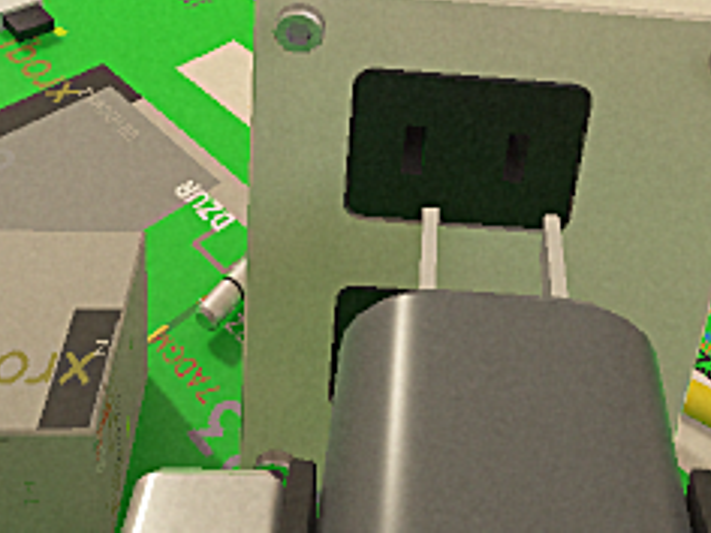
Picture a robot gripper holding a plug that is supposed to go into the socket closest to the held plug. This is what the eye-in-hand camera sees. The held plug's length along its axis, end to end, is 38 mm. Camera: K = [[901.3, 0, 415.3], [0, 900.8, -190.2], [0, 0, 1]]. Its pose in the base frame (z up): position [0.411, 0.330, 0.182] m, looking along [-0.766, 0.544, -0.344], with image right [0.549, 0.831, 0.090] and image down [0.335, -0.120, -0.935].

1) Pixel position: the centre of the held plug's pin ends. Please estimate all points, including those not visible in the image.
(489, 230)
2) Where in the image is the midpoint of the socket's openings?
(464, 154)
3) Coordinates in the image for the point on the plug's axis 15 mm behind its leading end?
(492, 366)
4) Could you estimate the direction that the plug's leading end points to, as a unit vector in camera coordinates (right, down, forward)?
[0.05, -0.41, 0.91]
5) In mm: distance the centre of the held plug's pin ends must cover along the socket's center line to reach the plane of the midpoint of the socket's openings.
15.0 mm
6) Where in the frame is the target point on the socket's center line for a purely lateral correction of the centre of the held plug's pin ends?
(471, 251)
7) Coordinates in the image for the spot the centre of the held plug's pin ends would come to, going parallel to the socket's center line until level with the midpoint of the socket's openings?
(480, 134)
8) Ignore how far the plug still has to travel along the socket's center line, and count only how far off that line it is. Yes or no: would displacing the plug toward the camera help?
No
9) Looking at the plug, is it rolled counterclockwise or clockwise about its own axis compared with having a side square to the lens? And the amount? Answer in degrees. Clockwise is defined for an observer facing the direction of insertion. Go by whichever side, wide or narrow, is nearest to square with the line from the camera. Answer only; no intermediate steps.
5° clockwise
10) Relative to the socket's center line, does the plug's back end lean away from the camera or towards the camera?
Away
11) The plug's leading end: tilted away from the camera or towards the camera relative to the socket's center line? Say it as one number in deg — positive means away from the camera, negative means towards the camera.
-4
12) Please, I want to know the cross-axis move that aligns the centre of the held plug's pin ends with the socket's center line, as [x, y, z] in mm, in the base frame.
[-0.9, -1.3, -3.1]
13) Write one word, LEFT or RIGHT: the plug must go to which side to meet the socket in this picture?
LEFT
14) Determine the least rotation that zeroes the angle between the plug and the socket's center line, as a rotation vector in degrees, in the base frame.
[-3, -4, 2]
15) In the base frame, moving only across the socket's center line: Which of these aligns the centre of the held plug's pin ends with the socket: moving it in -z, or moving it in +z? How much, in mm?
3.1 mm -z
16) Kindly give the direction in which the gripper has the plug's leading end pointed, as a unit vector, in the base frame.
[-0.80, 0.59, 0.08]
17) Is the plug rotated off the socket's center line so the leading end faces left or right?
Right
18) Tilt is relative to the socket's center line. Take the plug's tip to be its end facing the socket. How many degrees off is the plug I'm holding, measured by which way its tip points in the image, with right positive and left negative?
3°
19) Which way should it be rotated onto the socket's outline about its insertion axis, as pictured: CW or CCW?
CW
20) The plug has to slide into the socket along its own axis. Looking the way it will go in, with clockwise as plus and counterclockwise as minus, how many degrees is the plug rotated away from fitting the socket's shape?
-3°
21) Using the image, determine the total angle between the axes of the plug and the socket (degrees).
5
